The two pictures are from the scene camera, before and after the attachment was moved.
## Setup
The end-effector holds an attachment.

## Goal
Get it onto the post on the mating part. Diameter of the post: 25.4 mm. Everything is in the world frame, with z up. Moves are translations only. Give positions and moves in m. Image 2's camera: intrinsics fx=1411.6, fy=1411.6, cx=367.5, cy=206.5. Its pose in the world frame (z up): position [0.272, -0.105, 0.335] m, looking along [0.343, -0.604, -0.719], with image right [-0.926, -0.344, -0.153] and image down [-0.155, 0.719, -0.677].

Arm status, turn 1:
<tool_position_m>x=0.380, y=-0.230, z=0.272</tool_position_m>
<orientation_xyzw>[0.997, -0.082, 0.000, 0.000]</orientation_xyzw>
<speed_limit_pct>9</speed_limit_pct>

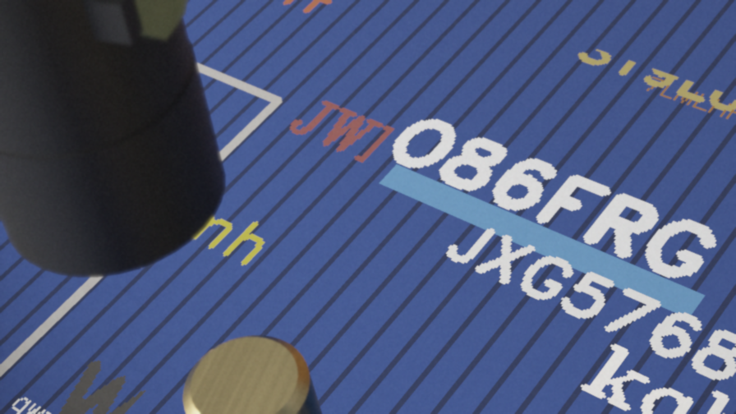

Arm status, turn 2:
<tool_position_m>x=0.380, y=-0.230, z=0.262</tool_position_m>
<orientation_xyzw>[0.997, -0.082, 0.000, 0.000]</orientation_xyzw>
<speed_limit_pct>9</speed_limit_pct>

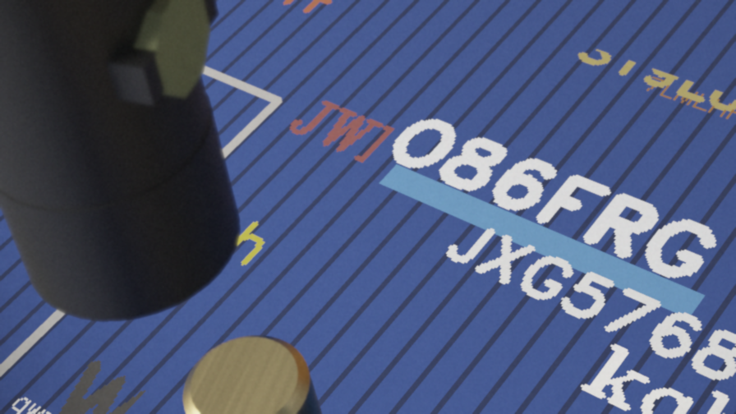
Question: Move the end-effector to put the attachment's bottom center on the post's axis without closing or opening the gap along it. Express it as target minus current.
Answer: x=0.002, y=-0.016, z=0.000
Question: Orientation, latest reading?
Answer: [0.997, -0.082, 0.000, 0.000]
